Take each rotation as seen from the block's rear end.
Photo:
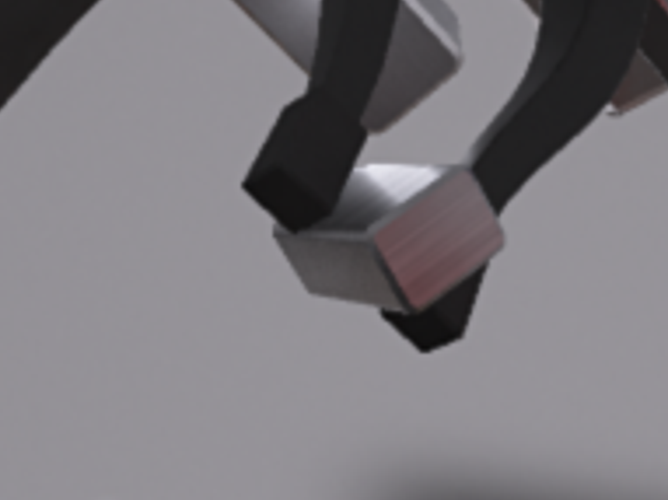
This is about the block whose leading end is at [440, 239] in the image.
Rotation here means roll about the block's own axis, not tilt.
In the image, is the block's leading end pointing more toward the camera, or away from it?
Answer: toward
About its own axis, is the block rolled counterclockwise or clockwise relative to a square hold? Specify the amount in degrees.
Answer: counterclockwise, 17 deg
